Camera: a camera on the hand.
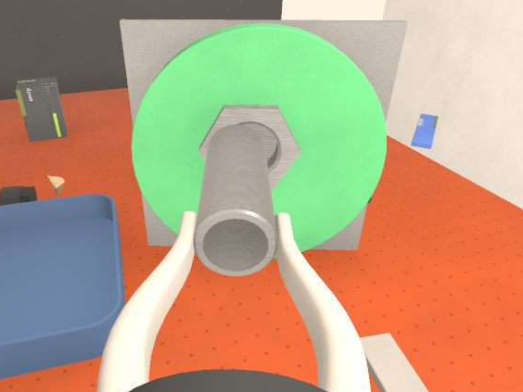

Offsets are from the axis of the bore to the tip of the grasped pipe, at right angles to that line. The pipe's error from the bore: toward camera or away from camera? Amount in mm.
Toward camera, 1.5 mm.

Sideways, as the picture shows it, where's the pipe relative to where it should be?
Too far left

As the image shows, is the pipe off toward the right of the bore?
No
